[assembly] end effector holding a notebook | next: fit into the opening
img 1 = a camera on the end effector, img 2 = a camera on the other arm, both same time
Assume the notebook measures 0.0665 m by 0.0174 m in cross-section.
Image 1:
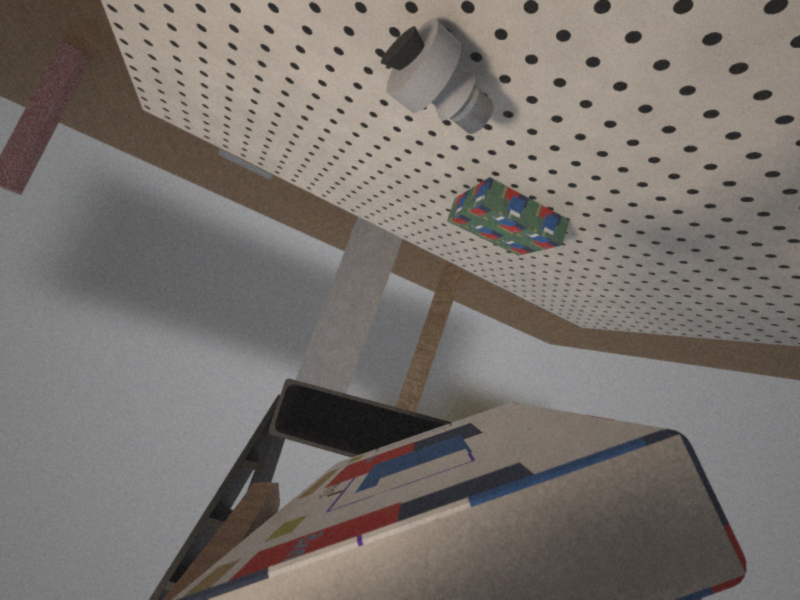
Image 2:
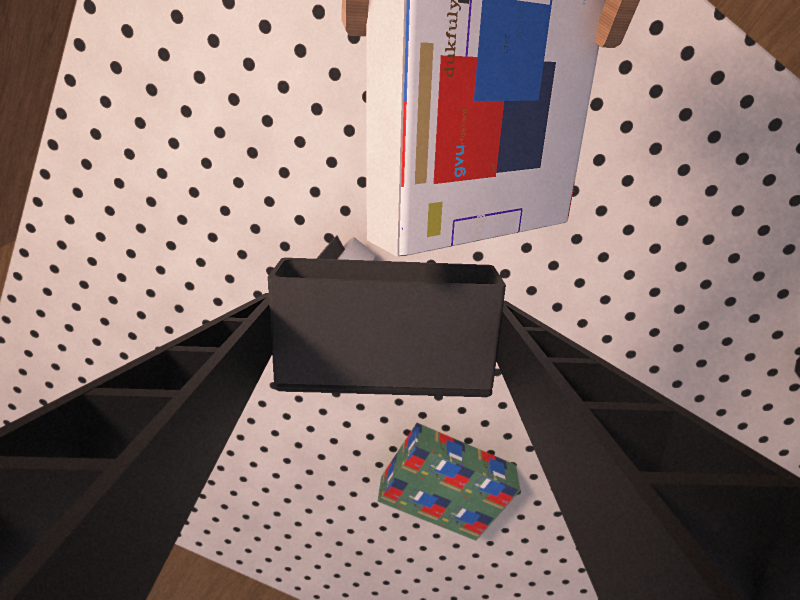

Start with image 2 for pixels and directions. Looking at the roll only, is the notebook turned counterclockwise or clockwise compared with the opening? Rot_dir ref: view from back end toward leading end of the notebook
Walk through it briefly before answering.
Across its leading end, its midline runs from [382, 247] to [549, 215]
Matched to the opening, that would run from [365, 227] to [584, 232]
So it's rolled about 33° counterclockwise
Answer: counterclockwise
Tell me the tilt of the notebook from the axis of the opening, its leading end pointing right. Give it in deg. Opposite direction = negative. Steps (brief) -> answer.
Leading end at [475, 230]
50 mm back along its center line: [493, 42]
If it were straight, that would be at [493, 43]
The difference has a component of 1.4 px left
At about 3.87 px/mm, that's 1.4 / 3.87 = 0.4 mm
Its back end leans asin(0.4 / 50) = 0° that way
Answer: 0
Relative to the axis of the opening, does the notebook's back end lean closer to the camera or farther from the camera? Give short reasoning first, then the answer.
If it were straight, the notebook would be seen about 77° from end-on
It's seen about 73° from end-on
Its back end leans 77 - 73 = 4° closer to the camera, so its leading end points farther from the camera
Answer: closer
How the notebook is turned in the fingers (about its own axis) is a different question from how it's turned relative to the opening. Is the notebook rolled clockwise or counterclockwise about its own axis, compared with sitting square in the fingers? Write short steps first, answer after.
Across its leading end, its midline runs from [382, 247] to [549, 215]
Square in the fingers, that would run from [367, 235] to [572, 224]
So it's rolled about 19° counterclockwise
Answer: counterclockwise
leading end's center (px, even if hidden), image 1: [432, 458]
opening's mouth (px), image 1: [364, 429]
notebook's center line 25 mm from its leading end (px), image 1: [433, 473]
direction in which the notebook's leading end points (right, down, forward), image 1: [0.07, 0.21, 0.98]
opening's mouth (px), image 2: [387, 271]
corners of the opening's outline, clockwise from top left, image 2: [285, 258], [489, 266], [501, 284], [272, 276]
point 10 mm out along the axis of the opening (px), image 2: [388, 240]
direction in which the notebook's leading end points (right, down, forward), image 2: [-0.03, 0.90, 0.43]
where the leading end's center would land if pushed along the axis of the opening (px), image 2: [470, 276]
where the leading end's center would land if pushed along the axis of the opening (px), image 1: [430, 454]
